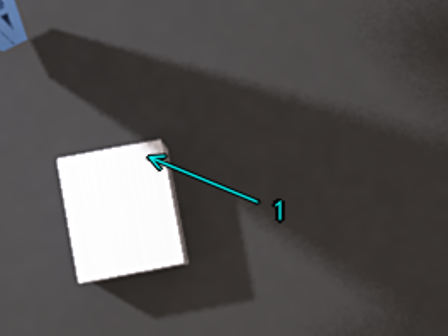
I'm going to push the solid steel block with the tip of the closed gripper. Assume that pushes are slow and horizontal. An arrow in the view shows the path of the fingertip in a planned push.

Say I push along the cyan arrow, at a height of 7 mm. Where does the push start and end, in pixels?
From [257, 201] to [149, 157]

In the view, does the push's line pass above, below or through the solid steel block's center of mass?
Above it

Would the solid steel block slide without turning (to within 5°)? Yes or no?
No
